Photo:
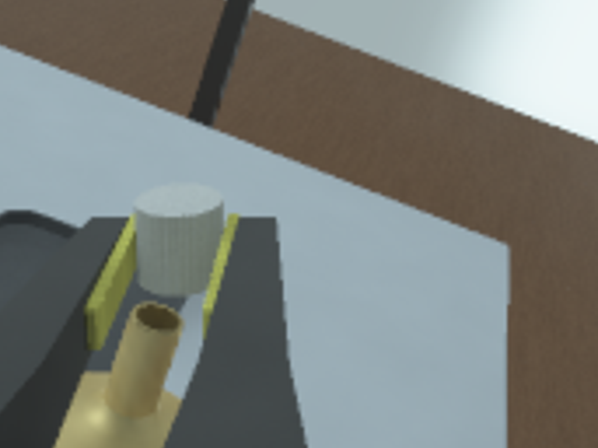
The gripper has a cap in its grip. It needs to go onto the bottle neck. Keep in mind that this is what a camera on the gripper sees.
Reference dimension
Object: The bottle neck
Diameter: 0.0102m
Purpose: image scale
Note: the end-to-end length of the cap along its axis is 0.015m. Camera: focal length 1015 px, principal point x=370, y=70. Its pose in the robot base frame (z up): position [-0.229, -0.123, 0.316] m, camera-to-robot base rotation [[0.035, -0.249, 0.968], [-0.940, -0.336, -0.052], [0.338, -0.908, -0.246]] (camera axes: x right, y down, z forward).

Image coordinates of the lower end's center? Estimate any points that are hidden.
x=182, y=276
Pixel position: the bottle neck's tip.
x=158, y=318
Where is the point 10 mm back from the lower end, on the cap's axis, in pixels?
x=180, y=224
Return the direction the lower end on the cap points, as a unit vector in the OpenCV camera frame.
[-0.01, 0.97, 0.25]
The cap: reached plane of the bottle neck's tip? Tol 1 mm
No
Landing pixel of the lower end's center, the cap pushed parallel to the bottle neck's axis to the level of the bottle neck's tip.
x=164, y=328
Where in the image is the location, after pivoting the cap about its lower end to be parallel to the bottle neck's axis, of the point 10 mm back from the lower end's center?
x=198, y=227
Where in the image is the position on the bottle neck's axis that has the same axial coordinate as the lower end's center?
x=175, y=266
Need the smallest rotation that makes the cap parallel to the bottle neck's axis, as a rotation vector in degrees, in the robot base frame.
[19, 0, 0]
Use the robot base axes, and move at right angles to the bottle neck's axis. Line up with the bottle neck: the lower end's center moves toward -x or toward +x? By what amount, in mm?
2.6 mm +x
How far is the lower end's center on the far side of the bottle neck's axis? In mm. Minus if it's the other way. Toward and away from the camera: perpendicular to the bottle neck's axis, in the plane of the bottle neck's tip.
-2.7
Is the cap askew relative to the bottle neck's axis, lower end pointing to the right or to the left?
Right
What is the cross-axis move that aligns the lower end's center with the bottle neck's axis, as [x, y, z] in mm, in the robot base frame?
[2.6, 1.9, 0.0]
